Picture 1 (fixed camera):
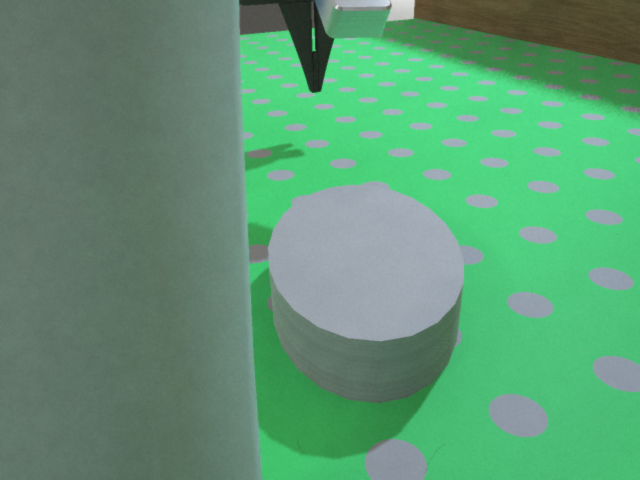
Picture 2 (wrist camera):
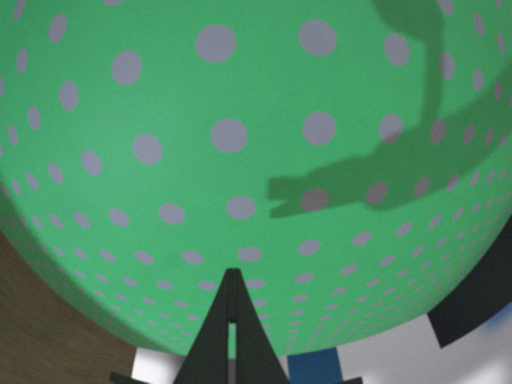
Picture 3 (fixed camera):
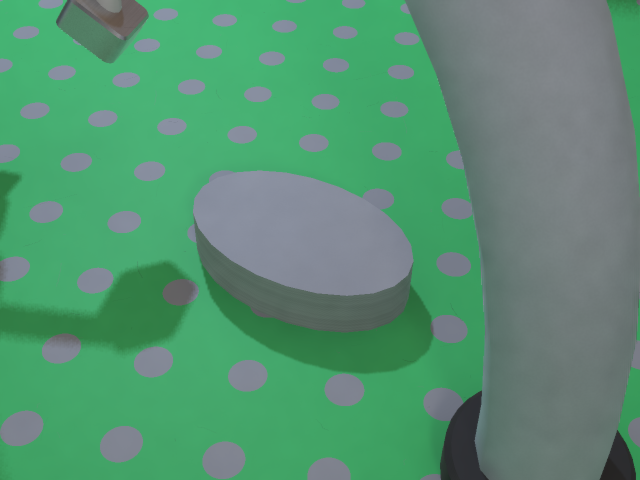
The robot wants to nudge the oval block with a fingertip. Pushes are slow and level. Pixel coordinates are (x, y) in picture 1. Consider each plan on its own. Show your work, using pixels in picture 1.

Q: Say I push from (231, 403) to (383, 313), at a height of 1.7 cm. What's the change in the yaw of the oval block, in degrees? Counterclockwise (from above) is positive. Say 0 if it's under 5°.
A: Center of mass: (362, 271)
Looking along the push, its line passes 3.2 cm right of the center of mass.
Pushing on the right turns it counterclockwise.
Answer: 19

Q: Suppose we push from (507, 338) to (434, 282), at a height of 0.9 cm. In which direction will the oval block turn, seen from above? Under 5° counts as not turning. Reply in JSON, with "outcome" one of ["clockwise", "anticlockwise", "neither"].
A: Center of mass: (362, 271)
Looking along the push, its line passes 3.0 cm right of the center of mass.
Pushing on the right turns it counterclockwise.
Answer: {"outcome": "anticlockwise"}

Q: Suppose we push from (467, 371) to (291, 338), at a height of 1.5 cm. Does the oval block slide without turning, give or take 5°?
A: Center of mass: (362, 271)
Looking along the push, its line passes 5.7 cm left of the center of mass.
Pushing on the left turns it clockwise.
Answer: No.

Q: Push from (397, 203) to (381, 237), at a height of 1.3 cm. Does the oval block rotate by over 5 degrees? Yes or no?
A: Center of mass: (362, 271)
The line of the push goes through the center of mass.
That leaves almost no lever to turn it.
Answer: No

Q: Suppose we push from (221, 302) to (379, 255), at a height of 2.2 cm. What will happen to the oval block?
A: Center of mass: (362, 271)
The line of the push goes through the center of mass.
That leaves almost no lever to turn it.
Answer: It slides along with almost no turn.

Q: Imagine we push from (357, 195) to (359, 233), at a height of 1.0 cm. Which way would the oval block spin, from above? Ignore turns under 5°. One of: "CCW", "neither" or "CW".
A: Center of mass: (362, 271)
The line of the push goes through the center of mass.
That leaves almost no lever to turn it.
Answer: neither
